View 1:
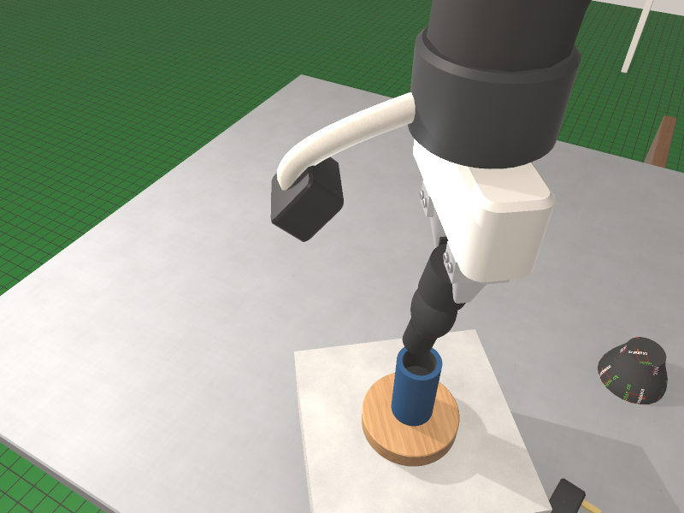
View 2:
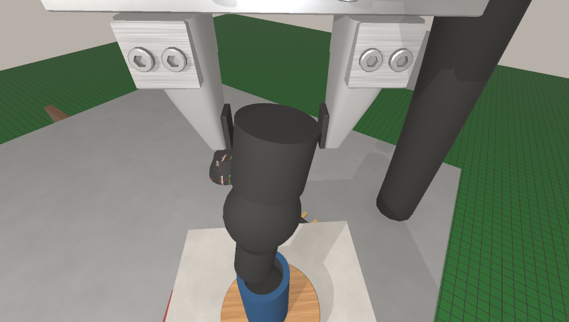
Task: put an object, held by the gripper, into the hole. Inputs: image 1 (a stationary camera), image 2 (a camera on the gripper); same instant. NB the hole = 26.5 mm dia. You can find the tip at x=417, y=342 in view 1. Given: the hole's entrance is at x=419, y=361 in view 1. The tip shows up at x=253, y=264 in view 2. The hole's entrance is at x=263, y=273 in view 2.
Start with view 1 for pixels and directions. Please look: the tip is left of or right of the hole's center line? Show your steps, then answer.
Tip at x=417, y=342, hole at x=419, y=361
Gap along the axis ≈ 17.7 mm
Pushed straight in, it lands at x=414, y=356
Its miss has a component of 5.4 px left
Scale that way ≈ 1.31 px/mm
Offset = 5.4 / 1.31 = 4.1 mm
Answer: left

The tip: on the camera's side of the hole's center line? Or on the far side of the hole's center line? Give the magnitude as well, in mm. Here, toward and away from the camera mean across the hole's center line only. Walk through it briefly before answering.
View 1: tip at x=417, y=342, hole at x=419, y=361
View 2: tip at x=253, y=264, hole at x=263, y=273
Let g be the gap along the axis, d the offset away from view 1's camera, and s the offset to the right in view 1
s ≈ -4.1 mm
In view 1 it looks 13.7 mm out along the axis: 0.61 g + 0.79 d + 0.01 s = 13.7
In view 2 it looks -5.2 mm across the axis (right is positive): -0.88 d + 0.47 s = -5.2
Solving: g = 17.7 mm, d = 3.7 mm
Answer: far side, 3.7 mm

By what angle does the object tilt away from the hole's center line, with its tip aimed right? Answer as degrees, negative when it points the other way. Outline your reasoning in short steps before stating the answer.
Tip at x=417, y=342
50 mm back along its center line: x=435, y=305
If it were straight, that would be at x=424, y=296
The difference has a component of 12.6 px right
At about 1.47 px/mm, that's 12.6 / 1.47 = 8.6 mm
Its top leans asin(8.6 / 50) = 10° that way, so its tip points left
Answer: -10

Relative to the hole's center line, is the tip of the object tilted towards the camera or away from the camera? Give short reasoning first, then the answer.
Tip at x=417, y=342
50 mm back along its center line: x=435, y=305
If it were straight, that would be at x=424, y=296
The difference has a component of 5.8 px towards the camera
At about 1.05 px/mm, that's 5.8 / 1.05 = 5.5 mm
Its top leans asin(5.5 / 50) = 6° that way, so its tip points away from the camera
Answer: away

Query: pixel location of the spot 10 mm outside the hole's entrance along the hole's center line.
x=420, y=353

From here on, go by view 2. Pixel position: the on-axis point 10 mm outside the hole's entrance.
x=262, y=266

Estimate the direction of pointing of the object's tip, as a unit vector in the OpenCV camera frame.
[-0.18, 0.82, 0.55]

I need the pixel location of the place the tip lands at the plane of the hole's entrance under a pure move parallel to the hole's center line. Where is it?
x=255, y=277

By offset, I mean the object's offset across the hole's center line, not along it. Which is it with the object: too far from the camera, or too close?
Too close to the camera, 1.7 mm.

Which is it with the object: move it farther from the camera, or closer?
Move it farther from the camera, 1.7 mm.
